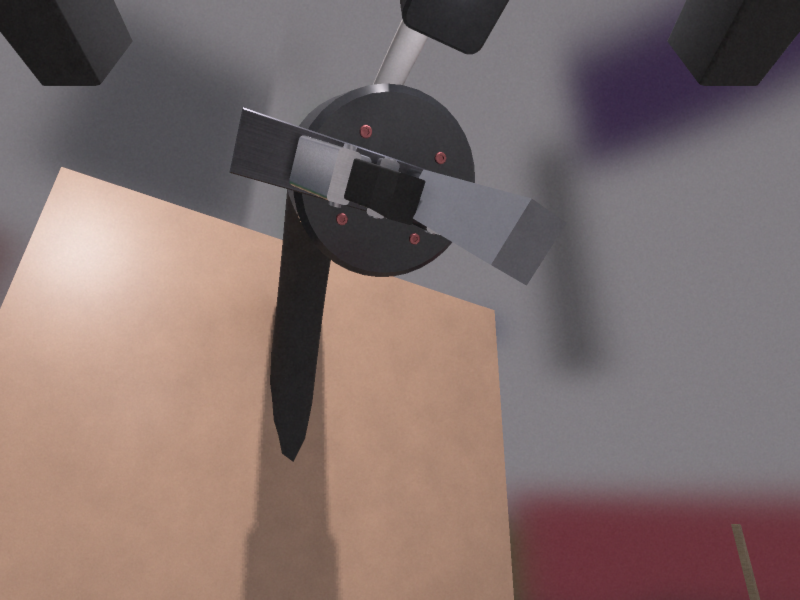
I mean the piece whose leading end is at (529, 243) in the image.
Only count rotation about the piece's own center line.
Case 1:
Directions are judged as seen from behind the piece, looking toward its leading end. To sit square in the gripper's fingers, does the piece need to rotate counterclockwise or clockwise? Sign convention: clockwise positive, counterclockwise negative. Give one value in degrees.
12.9
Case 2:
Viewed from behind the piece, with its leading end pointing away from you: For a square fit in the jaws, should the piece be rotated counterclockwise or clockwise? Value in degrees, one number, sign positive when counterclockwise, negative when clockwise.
-12.9
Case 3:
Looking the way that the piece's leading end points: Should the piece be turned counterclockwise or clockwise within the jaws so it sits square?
clockwise
